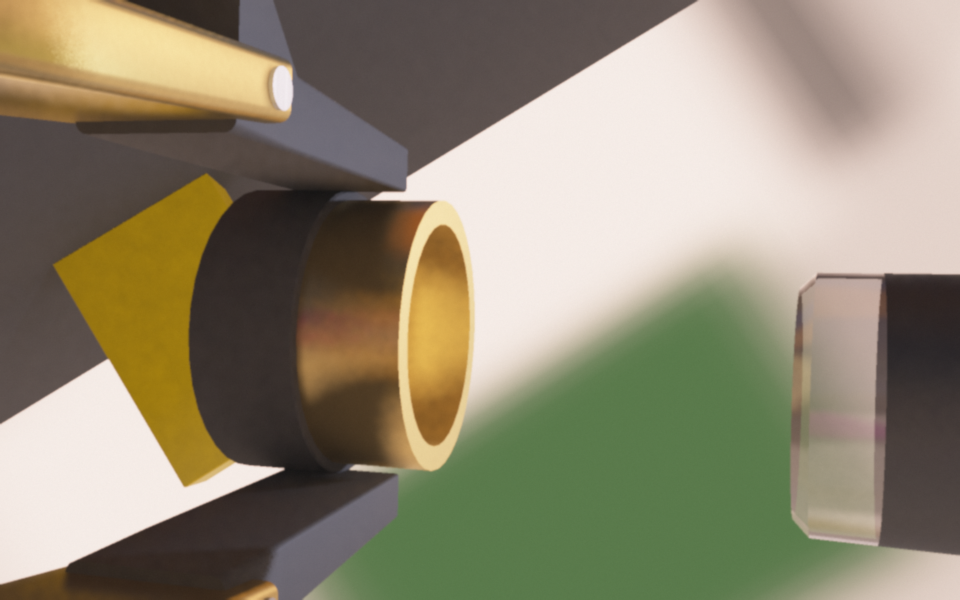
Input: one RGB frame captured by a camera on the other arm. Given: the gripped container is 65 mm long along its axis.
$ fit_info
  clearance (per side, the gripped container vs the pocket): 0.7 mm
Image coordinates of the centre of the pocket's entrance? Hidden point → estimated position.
(442, 334)

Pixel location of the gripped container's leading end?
(797, 402)

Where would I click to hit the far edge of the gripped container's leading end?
(801, 399)

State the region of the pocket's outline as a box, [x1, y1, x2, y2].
[407, 224, 469, 446]

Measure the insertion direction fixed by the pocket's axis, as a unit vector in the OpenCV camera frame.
[-0.97, -0.03, 0.24]

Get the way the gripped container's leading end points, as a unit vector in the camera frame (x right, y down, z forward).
[-0.93, -0.02, 0.37]

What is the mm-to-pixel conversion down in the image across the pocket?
6.3

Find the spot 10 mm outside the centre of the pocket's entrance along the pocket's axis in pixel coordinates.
(504, 337)

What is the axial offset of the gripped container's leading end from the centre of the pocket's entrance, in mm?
52.0 mm

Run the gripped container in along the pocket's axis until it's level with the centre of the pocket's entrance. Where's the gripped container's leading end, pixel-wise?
(412, 381)

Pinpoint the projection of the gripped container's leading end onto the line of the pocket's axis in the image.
(788, 349)

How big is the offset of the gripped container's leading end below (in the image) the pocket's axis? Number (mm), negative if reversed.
7.1

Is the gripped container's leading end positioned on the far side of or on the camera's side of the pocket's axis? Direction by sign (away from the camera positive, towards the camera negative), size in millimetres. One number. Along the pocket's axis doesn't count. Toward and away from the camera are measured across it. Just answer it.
-14.0

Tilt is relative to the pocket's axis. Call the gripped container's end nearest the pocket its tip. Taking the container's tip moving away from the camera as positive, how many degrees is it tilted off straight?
8°

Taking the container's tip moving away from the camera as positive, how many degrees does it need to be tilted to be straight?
-8°
